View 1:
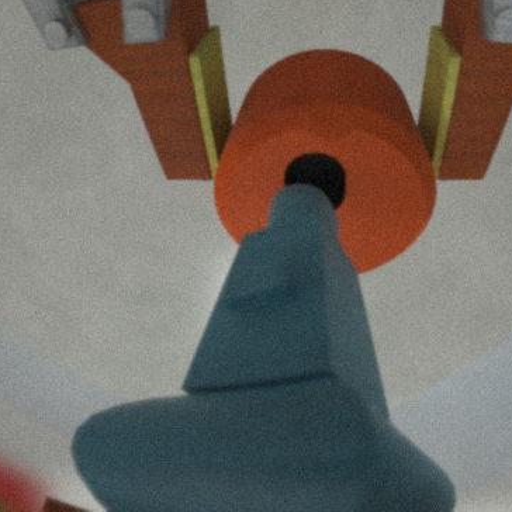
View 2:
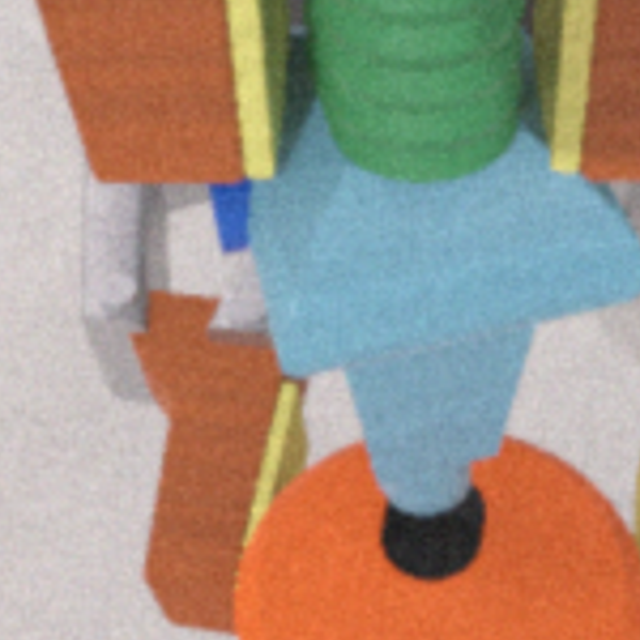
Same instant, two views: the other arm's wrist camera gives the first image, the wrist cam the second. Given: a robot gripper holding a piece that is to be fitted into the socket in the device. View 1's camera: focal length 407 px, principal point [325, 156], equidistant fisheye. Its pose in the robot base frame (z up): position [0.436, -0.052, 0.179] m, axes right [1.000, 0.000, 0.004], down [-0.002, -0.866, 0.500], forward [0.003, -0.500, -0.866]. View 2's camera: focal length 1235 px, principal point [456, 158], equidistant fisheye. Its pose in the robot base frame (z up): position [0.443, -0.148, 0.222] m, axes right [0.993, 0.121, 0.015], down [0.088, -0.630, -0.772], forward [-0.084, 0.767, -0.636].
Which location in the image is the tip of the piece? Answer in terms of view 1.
[305, 213]
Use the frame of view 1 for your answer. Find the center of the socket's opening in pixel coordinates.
[315, 186]
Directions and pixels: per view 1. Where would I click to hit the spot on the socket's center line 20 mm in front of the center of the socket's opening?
[312, 292]
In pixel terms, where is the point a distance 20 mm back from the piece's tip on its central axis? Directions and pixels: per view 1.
[298, 344]
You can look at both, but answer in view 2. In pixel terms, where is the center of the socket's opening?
[433, 523]
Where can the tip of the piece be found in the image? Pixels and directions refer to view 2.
[420, 464]
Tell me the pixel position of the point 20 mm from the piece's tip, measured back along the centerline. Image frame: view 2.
[415, 316]
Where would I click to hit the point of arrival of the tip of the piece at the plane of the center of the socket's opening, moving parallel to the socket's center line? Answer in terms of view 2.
[422, 509]
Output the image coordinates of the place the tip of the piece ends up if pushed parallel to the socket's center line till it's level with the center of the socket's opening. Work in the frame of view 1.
[307, 178]
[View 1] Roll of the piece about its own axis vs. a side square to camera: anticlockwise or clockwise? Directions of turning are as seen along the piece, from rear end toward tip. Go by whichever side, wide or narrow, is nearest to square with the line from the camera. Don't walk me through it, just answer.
anticlockwise
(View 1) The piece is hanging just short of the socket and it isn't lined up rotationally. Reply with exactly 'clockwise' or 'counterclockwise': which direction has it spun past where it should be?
counterclockwise
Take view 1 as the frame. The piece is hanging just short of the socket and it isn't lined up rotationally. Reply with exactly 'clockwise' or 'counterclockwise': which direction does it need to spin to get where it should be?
clockwise
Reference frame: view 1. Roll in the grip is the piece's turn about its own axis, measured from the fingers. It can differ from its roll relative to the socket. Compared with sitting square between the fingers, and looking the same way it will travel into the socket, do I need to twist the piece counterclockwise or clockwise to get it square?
clockwise
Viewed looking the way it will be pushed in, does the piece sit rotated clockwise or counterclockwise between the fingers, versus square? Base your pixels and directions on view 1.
counterclockwise
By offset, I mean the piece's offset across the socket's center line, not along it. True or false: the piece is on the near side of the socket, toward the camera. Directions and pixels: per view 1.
True
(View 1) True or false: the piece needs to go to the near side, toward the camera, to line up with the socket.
False
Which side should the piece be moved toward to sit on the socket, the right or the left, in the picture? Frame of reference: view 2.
right
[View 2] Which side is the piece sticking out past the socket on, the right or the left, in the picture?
left
